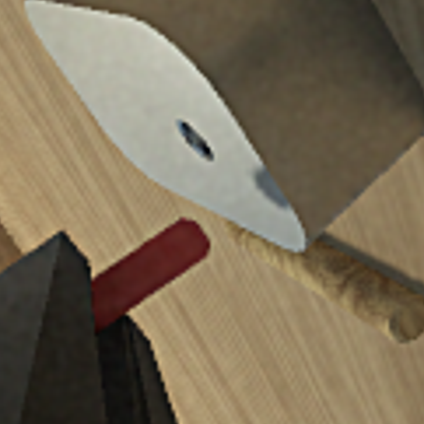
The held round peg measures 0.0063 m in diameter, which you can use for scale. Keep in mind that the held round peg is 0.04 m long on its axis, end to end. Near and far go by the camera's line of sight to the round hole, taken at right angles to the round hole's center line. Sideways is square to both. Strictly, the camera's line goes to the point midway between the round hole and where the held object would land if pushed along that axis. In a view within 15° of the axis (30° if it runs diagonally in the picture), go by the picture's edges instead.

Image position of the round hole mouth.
(194, 140)
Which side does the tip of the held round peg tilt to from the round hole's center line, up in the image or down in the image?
Down
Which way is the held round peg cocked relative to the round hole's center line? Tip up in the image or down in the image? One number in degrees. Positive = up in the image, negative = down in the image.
-8
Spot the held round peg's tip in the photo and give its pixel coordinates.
(201, 232)
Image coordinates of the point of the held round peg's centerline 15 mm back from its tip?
(110, 294)
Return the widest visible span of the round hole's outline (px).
46 px
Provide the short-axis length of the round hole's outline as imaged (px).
12 px
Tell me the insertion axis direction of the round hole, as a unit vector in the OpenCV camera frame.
[0.75, -0.61, 0.26]
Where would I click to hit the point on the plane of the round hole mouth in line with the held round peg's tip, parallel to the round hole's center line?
(246, 190)
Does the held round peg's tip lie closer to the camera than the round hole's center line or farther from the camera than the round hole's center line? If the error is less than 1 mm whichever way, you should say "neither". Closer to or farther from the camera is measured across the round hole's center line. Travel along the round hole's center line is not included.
Closer
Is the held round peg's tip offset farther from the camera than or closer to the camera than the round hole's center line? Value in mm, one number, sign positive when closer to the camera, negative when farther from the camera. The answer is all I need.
2.5
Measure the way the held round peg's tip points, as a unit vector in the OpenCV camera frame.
[0.83, -0.51, 0.20]
